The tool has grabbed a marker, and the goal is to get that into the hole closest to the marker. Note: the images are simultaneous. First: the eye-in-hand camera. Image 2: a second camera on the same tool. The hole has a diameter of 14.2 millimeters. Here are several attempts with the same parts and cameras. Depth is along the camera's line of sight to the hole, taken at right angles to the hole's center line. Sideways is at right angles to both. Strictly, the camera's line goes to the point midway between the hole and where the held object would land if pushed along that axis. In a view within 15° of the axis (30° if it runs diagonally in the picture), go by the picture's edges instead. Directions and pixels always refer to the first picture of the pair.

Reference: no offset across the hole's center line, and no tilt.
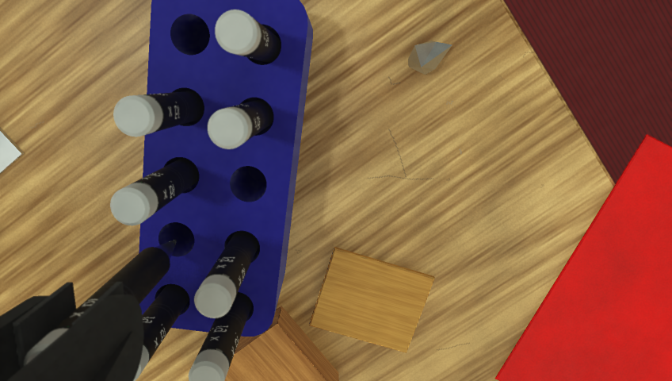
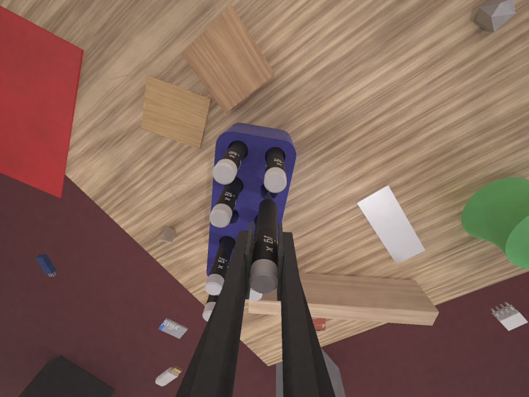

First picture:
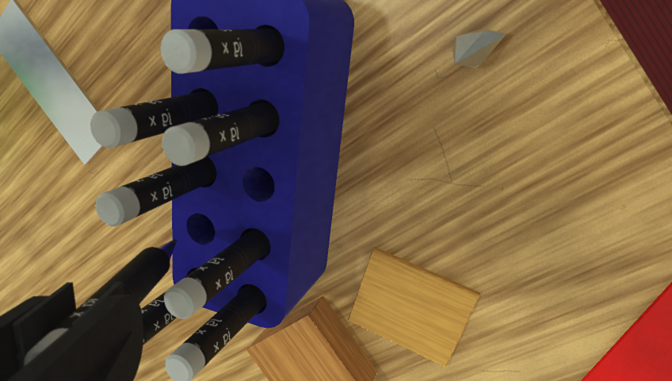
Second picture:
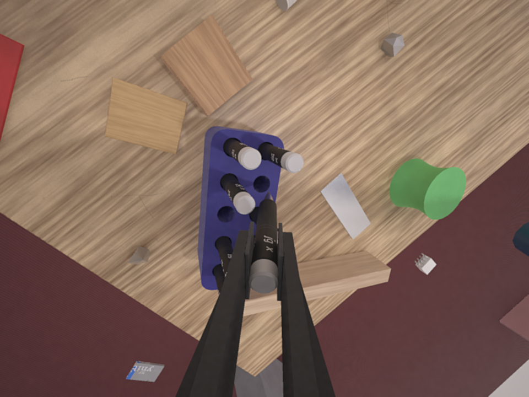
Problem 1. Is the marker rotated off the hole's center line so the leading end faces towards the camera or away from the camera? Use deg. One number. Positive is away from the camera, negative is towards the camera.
+21

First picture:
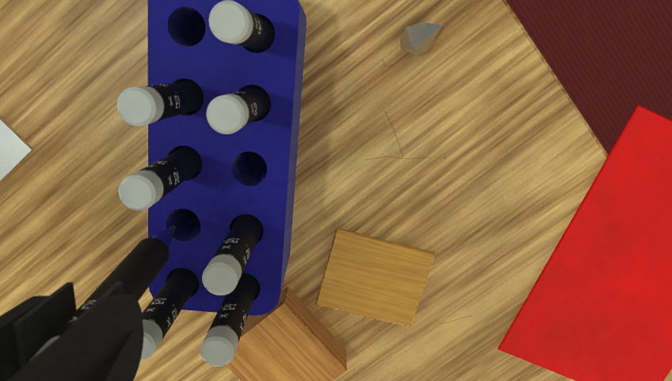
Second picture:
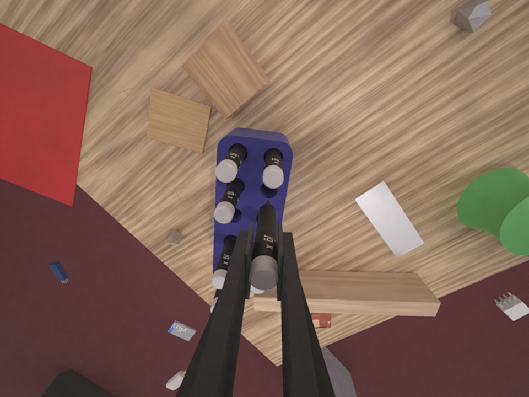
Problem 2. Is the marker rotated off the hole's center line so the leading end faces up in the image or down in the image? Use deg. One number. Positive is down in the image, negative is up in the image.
-4

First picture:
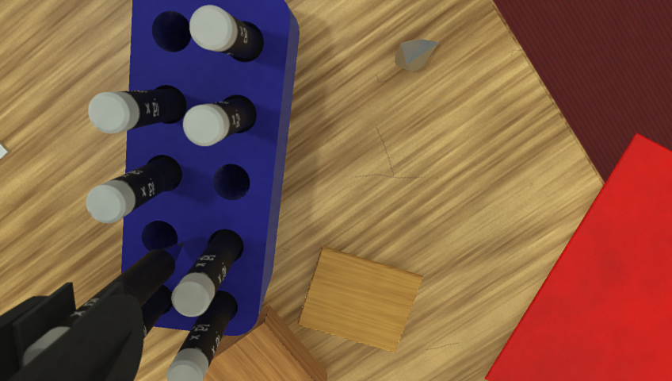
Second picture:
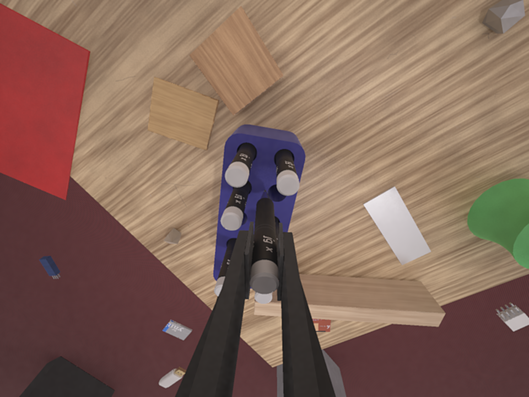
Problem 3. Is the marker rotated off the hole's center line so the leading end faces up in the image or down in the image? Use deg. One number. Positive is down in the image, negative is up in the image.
+1

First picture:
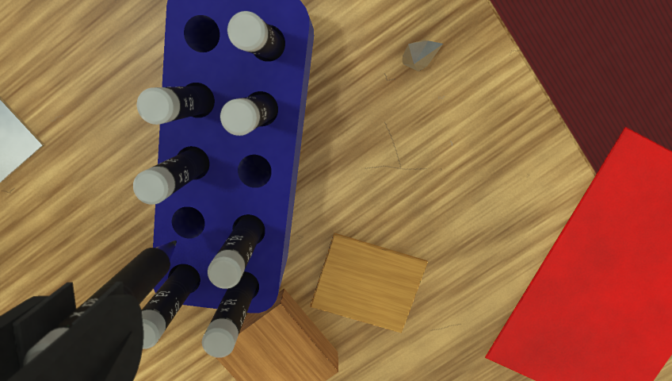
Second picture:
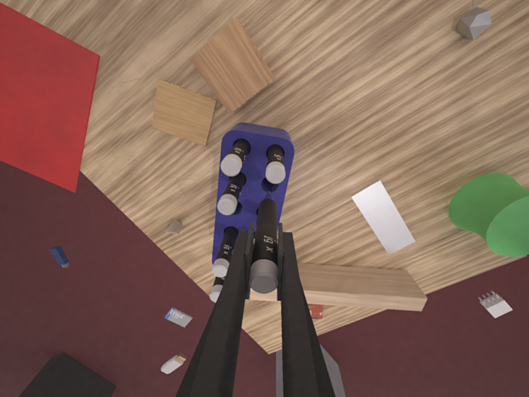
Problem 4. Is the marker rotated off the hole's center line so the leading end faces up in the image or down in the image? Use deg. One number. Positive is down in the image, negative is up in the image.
0

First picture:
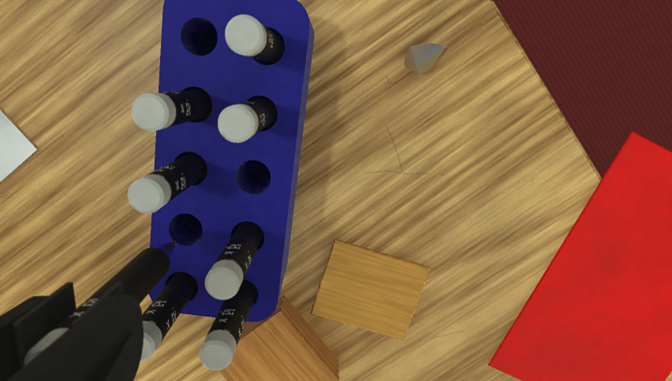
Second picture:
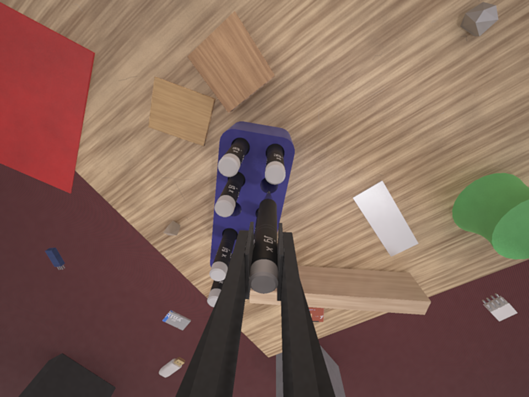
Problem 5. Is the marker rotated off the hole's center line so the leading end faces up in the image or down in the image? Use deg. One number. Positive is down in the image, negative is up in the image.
0
